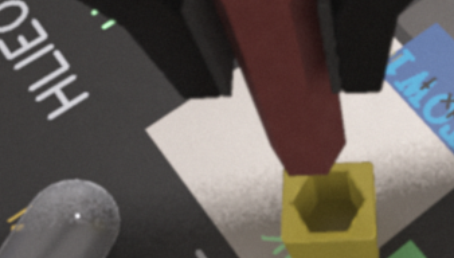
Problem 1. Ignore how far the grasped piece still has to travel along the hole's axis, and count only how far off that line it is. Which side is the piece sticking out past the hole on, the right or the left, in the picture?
left
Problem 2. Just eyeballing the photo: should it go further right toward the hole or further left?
It should go further right.
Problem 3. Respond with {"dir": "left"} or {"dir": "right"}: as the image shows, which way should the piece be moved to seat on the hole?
{"dir": "right"}
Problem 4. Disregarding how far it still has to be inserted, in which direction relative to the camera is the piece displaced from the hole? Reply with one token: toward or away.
away
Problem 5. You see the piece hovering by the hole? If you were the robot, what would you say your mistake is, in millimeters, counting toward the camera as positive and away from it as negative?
-4.0 mm
